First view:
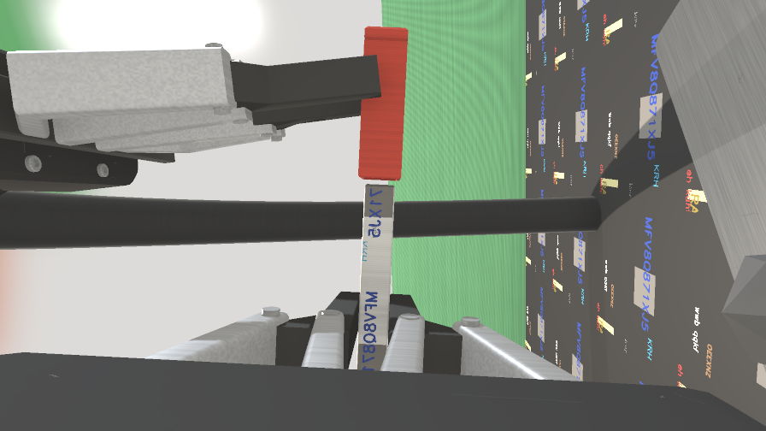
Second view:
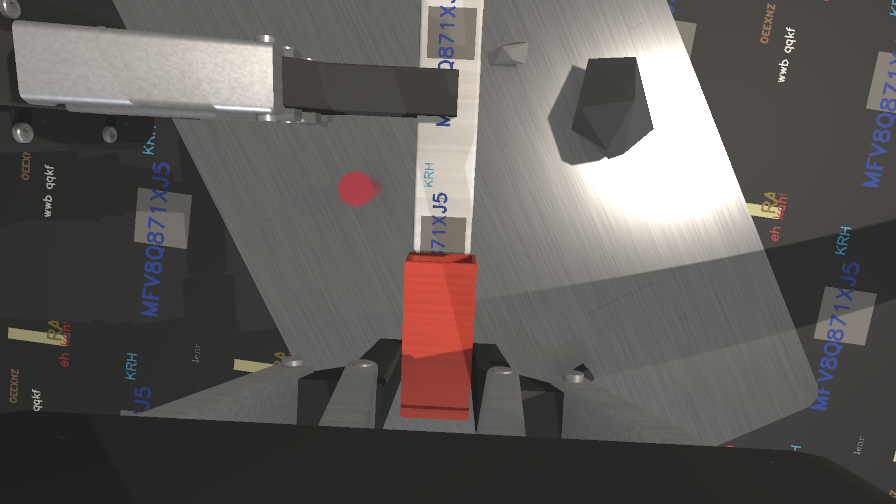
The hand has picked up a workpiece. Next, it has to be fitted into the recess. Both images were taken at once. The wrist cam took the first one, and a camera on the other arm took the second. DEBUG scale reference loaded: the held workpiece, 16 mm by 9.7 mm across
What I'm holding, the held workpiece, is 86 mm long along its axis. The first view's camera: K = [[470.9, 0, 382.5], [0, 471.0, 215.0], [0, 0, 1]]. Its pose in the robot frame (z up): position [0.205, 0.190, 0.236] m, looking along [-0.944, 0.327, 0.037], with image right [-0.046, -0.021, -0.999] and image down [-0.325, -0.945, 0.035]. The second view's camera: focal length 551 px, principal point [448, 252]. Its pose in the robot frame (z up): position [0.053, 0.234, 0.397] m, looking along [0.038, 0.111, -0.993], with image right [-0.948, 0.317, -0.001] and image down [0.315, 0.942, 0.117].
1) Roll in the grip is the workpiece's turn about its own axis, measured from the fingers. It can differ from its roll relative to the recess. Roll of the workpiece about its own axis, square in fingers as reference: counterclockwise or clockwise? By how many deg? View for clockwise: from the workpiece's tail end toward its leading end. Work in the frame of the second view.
0.0 deg
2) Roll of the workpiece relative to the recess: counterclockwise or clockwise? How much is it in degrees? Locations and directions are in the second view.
0.0 deg
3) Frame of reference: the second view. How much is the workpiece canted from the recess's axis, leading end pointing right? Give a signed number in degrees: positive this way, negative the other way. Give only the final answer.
0.0
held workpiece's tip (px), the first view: [380, 185]
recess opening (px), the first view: [380, 179]
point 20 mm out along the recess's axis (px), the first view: [377, 239]
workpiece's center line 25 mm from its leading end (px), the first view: [376, 260]
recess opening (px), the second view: [441, 257]
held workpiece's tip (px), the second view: [442, 250]
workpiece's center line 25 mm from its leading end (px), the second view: [445, 161]
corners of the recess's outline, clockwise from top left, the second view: [412, 252], [471, 255], [472, 263], [409, 260]
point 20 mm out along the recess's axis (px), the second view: [444, 186]
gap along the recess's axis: 2 mm
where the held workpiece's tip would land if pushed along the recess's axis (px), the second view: [441, 257]
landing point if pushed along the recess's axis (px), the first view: [380, 179]
